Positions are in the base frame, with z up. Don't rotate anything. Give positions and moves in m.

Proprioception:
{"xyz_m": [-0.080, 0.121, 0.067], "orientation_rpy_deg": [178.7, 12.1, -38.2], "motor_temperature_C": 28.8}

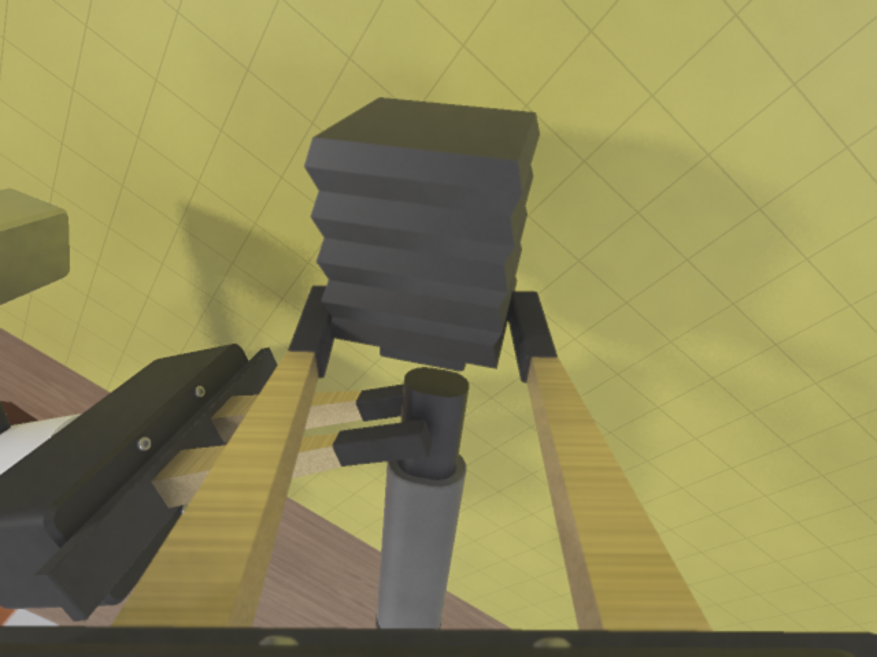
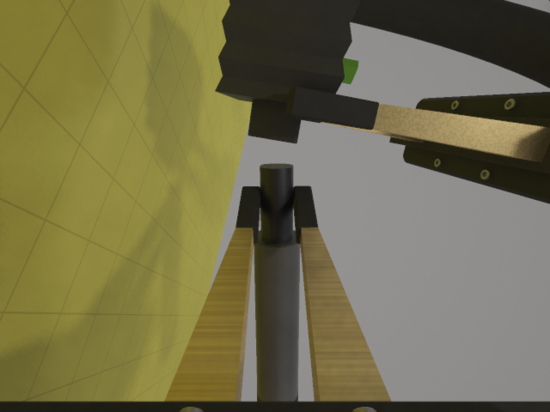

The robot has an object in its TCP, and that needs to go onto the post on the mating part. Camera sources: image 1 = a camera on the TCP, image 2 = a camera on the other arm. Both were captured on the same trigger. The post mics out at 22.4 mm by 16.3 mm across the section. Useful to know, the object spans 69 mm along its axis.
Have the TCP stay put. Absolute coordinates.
[-0.080, 0.121, 0.067]
